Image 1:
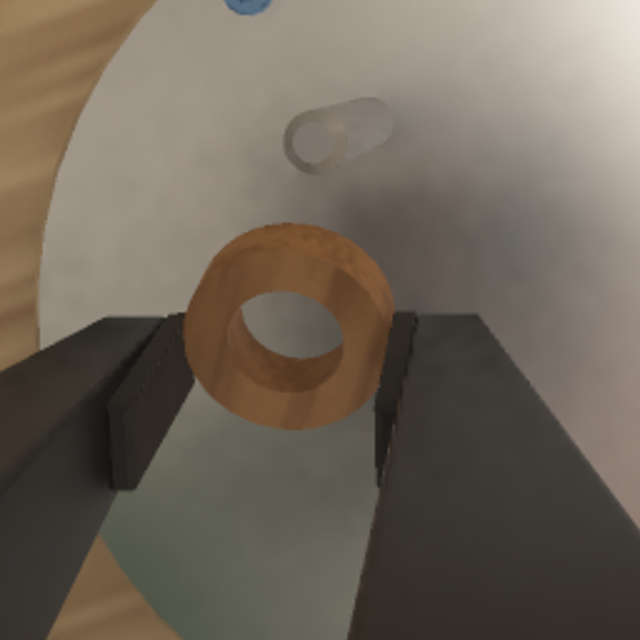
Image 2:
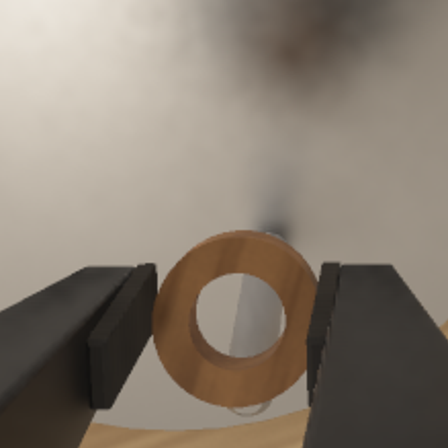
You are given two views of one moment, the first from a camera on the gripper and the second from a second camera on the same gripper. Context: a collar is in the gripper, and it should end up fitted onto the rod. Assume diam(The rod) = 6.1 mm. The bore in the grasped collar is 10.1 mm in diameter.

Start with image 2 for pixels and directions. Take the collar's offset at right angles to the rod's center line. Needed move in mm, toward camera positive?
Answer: -14.5 mm
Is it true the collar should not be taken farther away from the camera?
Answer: No
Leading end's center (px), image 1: [297, 309]
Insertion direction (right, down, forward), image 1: [0.04, 0.01, 1.00]
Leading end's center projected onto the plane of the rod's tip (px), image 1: [306, 300]
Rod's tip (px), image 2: [246, 400]
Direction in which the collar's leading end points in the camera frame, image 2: [-0.06, 0.04, 1.00]
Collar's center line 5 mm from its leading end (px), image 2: [237, 321]
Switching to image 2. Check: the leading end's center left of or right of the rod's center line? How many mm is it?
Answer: 2.0 mm left
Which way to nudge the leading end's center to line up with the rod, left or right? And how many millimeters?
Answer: 2.0 mm right
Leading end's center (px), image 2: [242, 311]
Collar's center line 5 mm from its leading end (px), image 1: [286, 340]
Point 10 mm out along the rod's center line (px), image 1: [290, 151]
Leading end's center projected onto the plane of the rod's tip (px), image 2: [245, 291]
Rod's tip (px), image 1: [313, 142]
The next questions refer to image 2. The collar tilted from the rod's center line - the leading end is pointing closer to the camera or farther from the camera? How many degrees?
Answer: 20° farther
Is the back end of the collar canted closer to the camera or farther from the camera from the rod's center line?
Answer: Closer
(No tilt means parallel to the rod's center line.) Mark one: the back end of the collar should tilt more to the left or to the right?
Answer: right
